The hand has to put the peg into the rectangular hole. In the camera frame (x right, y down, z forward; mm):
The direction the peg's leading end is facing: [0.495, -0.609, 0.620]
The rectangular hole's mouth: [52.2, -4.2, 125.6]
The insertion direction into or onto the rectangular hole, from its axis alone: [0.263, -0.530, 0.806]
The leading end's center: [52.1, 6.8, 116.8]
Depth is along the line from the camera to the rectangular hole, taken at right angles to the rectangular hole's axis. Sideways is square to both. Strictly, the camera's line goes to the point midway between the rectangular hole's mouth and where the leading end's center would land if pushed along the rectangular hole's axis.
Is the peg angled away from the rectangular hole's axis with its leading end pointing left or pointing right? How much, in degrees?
17 deg right

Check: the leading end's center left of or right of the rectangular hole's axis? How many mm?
1.7 mm right

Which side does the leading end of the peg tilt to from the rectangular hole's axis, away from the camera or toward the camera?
toward

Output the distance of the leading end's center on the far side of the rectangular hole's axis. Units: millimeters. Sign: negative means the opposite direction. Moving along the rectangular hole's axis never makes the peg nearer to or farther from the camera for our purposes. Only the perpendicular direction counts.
5.2
